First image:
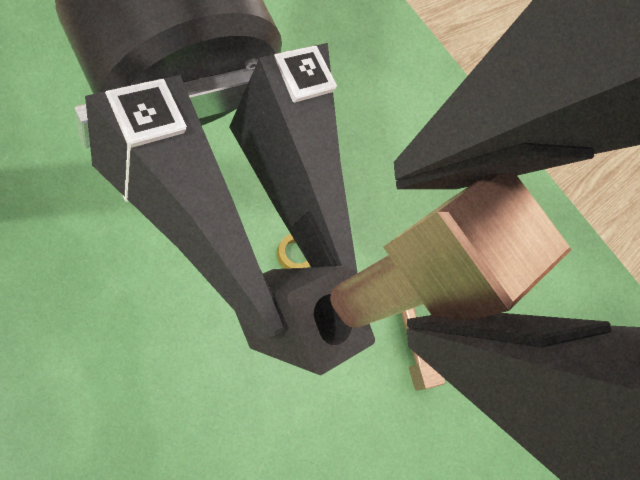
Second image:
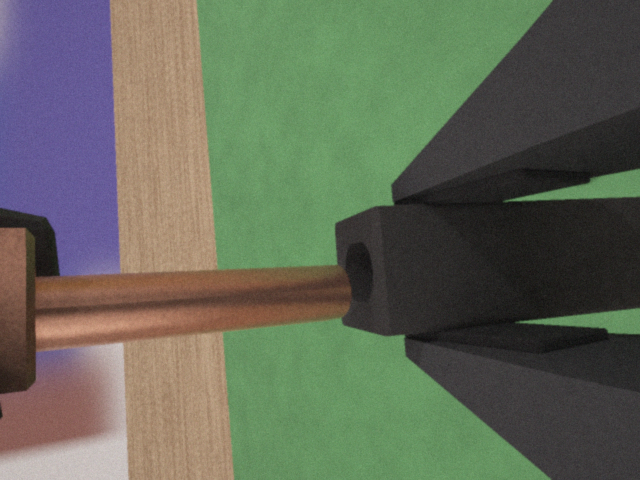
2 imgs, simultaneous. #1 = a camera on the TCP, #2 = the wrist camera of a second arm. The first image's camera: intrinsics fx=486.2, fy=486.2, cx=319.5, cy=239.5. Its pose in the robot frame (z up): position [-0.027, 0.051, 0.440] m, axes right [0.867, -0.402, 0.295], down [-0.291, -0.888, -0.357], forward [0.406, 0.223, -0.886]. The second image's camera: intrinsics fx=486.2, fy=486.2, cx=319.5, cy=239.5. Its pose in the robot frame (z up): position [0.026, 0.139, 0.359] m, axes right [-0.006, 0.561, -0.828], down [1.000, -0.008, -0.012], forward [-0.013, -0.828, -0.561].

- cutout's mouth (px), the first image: (333, 319)
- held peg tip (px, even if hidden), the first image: (349, 305)
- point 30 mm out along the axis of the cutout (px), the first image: (389, 328)
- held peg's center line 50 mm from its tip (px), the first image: (441, 262)
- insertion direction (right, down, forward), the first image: [-0.46, 0.07, 0.88]
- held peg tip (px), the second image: (332, 292)
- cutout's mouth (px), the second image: (358, 272)
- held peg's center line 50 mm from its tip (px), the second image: (31, 315)
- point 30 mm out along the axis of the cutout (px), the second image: (207, 283)
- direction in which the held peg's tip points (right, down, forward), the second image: [0.86, -0.01, 0.50]
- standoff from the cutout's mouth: 7 mm
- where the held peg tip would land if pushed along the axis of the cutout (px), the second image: (365, 290)
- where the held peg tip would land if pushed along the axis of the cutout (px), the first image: (338, 304)

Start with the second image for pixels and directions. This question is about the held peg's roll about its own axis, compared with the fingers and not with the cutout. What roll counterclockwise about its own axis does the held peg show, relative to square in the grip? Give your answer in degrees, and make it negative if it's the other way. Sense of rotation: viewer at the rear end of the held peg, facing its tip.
28

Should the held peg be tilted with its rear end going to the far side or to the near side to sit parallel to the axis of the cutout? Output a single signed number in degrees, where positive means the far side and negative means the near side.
15

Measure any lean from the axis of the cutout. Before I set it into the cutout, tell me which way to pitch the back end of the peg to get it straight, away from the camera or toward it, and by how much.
Away from the camera by 15°

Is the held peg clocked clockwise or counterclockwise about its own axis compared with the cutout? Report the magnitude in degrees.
counterclockwise, 9°

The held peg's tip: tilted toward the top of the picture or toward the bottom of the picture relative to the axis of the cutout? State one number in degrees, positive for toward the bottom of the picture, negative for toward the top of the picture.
1

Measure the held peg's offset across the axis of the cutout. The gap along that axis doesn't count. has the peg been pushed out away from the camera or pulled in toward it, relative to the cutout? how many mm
pulled in toward the camera, 3 mm

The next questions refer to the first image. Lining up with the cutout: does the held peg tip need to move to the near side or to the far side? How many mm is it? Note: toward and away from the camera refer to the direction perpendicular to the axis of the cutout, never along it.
near side, 1 mm

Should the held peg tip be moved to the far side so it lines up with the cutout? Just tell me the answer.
no

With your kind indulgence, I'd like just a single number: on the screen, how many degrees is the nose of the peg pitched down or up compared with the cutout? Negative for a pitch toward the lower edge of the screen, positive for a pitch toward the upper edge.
-12°

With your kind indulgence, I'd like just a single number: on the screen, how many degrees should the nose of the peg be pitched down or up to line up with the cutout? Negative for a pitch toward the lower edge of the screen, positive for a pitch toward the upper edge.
+12°
